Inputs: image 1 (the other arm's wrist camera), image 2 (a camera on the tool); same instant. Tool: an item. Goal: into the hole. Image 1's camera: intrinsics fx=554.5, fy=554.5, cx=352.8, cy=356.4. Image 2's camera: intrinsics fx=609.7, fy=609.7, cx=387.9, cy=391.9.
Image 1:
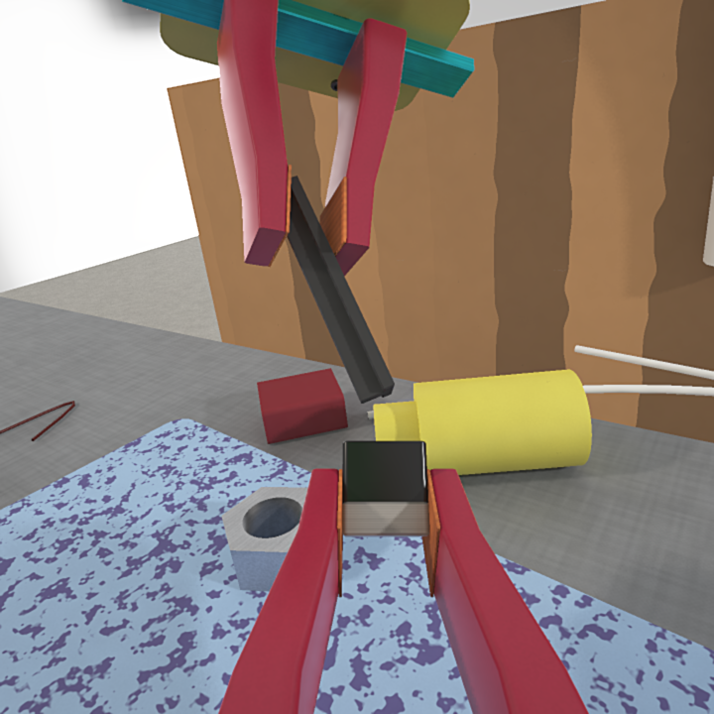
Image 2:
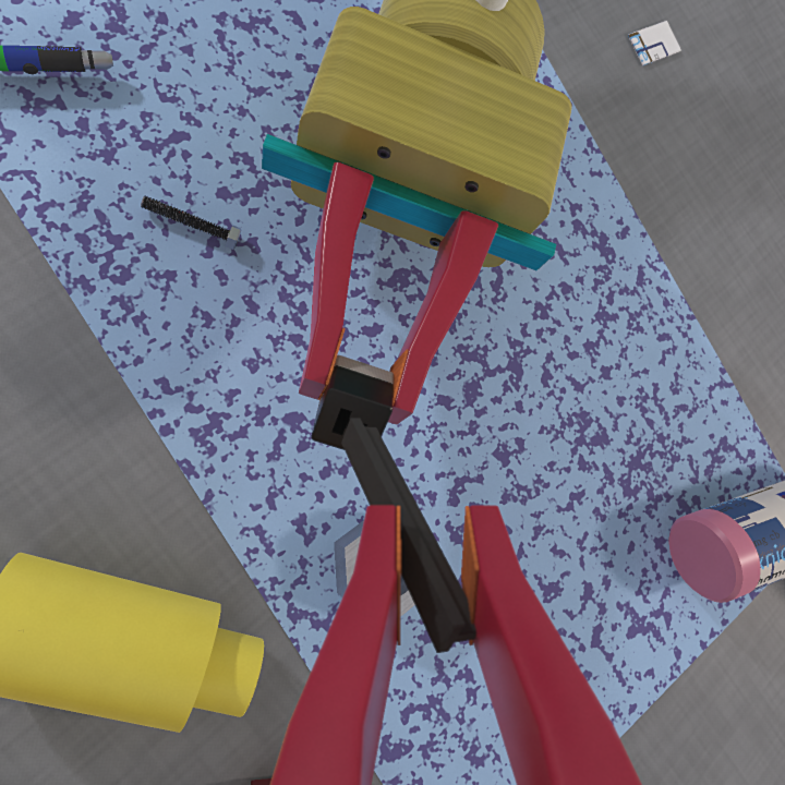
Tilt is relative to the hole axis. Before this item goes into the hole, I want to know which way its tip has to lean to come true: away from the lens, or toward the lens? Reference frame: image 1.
Toward the lens
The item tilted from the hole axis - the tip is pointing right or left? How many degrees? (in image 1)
right, 23 degrees
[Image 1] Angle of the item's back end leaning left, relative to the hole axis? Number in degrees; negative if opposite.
+23
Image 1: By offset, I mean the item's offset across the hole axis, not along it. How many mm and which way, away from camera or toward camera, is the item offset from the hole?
7.9 mm toward the camera.
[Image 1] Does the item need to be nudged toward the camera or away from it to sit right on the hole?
Away from it
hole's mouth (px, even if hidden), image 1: [382, 447]
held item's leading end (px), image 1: [377, 396]
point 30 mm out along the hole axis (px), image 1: [380, 348]
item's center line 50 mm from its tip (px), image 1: [310, 249]
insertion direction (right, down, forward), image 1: [0.00, 0.95, -0.32]
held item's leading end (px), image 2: [360, 430]
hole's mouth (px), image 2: [351, 424]
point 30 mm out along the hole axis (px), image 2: [342, 482]
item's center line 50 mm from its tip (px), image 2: [423, 556]
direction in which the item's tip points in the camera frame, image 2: [-0.35, -0.59, 0.73]
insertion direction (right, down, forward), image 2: [0.03, -0.52, 0.85]
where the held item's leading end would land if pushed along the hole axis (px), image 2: [362, 407]
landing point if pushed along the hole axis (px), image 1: [378, 442]
